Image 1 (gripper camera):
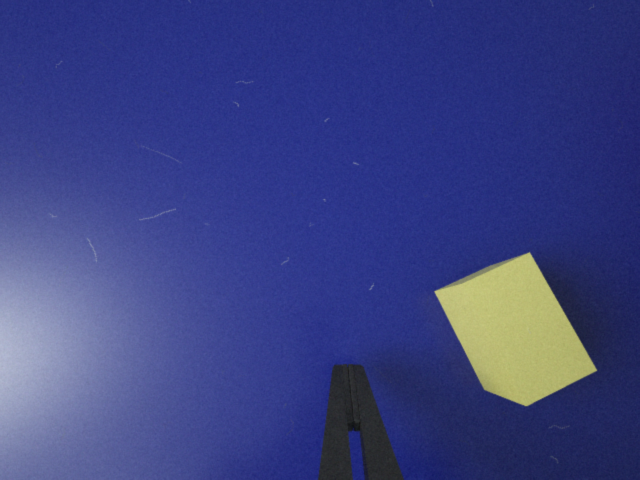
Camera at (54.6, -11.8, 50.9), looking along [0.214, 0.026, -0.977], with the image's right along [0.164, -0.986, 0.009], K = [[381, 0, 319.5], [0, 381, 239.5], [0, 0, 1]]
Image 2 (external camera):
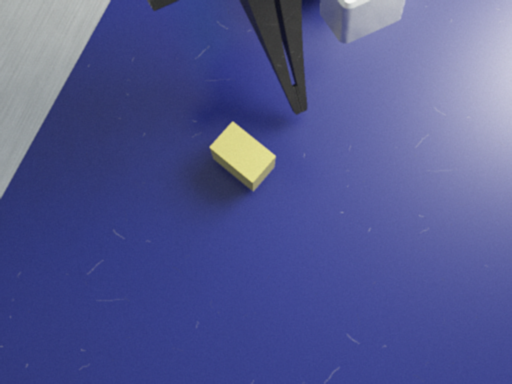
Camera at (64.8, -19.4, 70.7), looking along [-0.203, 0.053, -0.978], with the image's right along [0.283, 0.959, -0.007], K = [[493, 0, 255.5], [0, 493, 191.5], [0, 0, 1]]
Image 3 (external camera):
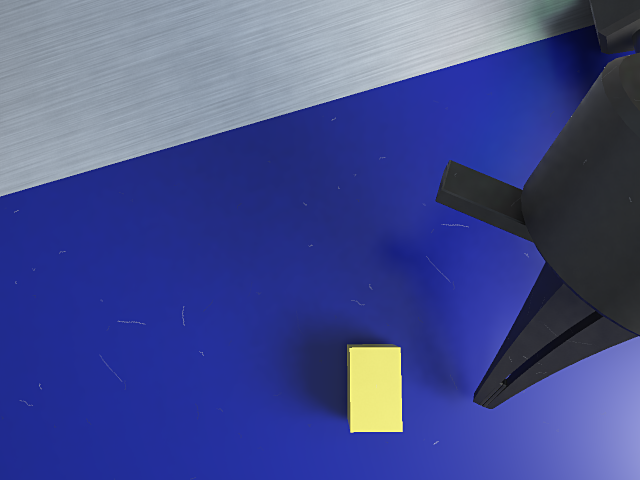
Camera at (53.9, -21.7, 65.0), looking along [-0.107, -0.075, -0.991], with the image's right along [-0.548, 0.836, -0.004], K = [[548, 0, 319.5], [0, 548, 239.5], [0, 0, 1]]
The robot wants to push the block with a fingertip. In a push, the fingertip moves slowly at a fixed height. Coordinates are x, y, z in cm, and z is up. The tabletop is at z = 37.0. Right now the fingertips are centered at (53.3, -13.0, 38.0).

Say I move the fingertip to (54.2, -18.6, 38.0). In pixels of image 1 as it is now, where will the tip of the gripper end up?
(519, 371)

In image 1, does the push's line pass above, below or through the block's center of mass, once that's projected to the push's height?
Below it

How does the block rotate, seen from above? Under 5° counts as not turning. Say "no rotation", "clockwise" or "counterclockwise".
counterclockwise
